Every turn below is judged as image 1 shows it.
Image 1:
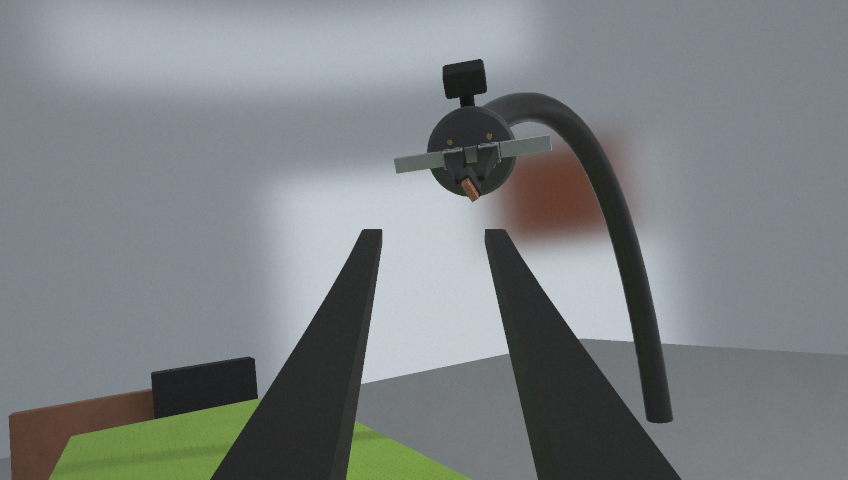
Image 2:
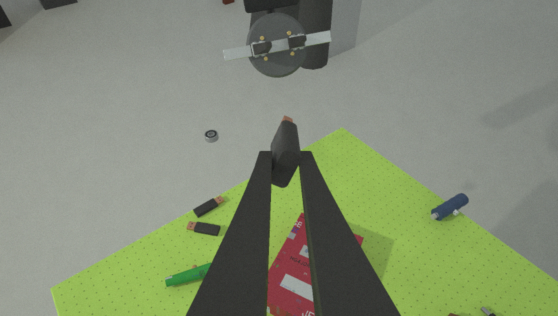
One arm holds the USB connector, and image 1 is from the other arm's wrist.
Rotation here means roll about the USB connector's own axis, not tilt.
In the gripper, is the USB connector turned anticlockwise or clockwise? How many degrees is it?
anticlockwise, 24.4°

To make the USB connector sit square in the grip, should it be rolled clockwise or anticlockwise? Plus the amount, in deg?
clockwise, 24.4°

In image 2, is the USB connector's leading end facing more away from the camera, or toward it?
away
